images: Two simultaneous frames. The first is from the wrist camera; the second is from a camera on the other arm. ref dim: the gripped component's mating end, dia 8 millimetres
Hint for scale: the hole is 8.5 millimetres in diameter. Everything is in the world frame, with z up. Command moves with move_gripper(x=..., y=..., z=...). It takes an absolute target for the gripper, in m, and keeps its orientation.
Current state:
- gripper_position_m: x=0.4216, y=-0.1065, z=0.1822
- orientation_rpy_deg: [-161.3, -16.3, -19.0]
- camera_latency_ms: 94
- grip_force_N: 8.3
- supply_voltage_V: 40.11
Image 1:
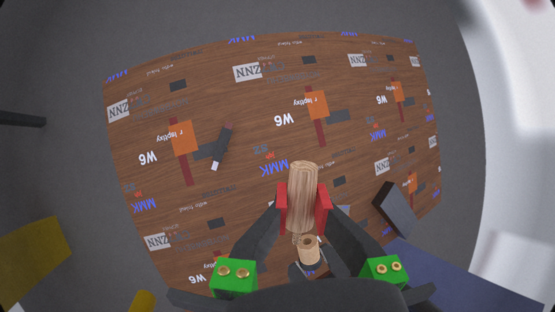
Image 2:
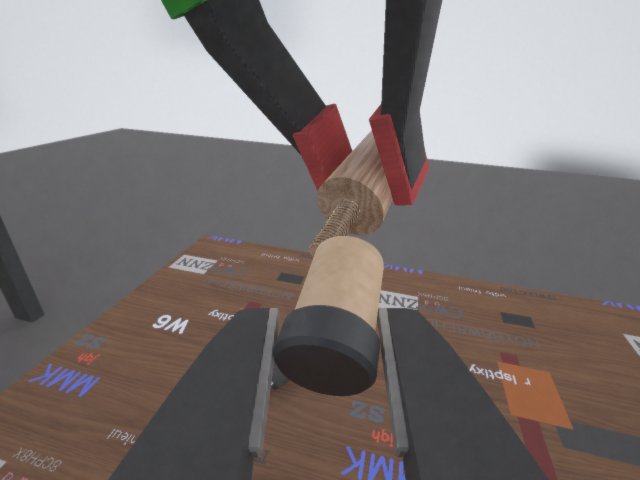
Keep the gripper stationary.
move_gripper(x=0.4216, y=-0.1065, z=0.1822)
